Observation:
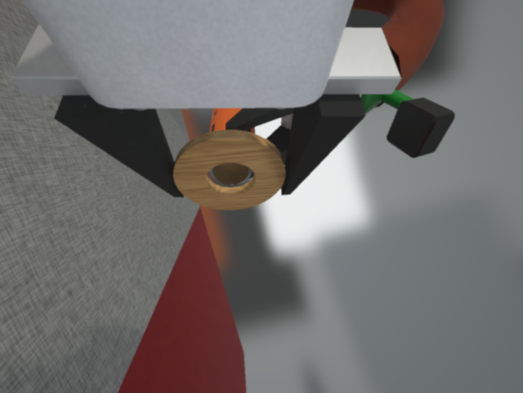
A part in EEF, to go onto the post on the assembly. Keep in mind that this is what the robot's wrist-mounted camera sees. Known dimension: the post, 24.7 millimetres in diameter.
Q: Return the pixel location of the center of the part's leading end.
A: (230, 172)
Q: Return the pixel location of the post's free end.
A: (230, 171)
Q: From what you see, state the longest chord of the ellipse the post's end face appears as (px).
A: 37 px
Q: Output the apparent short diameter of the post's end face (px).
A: 28 px
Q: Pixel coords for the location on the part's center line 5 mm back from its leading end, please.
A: (231, 179)
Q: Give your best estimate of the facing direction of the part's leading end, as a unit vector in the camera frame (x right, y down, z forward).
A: [-0.09, -0.81, 0.58]
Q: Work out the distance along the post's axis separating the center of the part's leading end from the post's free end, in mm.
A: 10.1 mm
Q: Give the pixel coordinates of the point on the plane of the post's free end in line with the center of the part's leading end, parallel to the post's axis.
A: (231, 160)
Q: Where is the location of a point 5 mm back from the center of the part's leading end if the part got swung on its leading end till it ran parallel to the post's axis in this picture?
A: (230, 178)
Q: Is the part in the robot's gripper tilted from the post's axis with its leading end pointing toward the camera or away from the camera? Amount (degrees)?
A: Toward, 8 deg
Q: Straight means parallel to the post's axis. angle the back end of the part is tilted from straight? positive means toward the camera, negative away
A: -8°
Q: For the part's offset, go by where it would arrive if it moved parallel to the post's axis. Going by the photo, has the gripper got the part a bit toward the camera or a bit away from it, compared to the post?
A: A bit toward the camera, 7.8 mm.
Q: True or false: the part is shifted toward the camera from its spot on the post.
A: True
